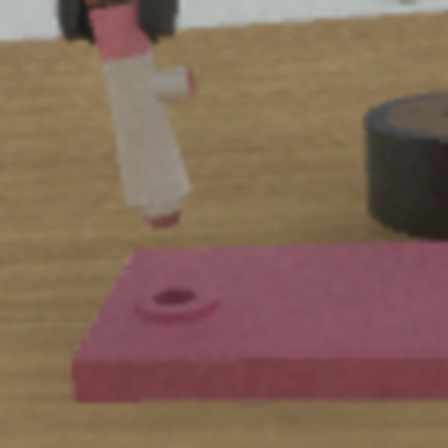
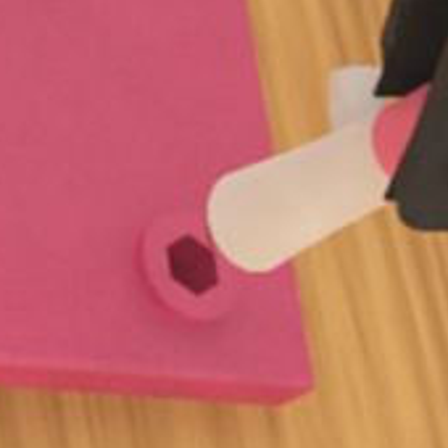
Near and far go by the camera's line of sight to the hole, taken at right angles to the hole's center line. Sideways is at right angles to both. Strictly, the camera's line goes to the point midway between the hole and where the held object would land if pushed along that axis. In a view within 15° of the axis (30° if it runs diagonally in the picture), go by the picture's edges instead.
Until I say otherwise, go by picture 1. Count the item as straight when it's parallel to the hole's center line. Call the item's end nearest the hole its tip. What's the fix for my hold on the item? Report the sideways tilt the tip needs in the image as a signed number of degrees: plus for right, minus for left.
-7°
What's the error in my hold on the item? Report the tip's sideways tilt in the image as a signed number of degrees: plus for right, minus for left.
7°
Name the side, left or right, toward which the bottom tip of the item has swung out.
right
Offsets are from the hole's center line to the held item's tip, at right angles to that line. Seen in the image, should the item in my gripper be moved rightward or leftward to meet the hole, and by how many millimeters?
Rightward, 0.7 mm
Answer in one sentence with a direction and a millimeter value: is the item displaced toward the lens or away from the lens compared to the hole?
It is displaced 4.2 mm away from the lens.
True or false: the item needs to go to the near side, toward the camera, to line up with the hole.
True
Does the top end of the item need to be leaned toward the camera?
Yes
